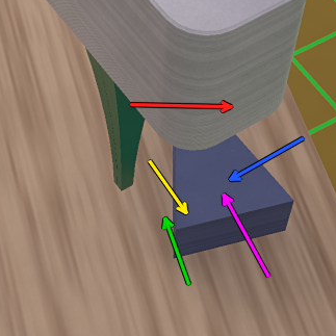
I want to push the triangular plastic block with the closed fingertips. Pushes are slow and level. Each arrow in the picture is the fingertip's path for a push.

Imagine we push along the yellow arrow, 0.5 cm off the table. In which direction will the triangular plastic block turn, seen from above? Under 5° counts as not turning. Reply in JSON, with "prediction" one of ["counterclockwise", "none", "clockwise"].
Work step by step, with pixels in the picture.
The push goes from (150, 161) to (186, 212).
In the picture, it goes mostly down.
The center of mass is at (211, 177). Projected to the push's height, it's at (210, 187).
The push's line passes left of the center of mass.
Pushing down, left of the center of mass, turns it counterclockwise.
Answer: {"prediction": "counterclockwise"}
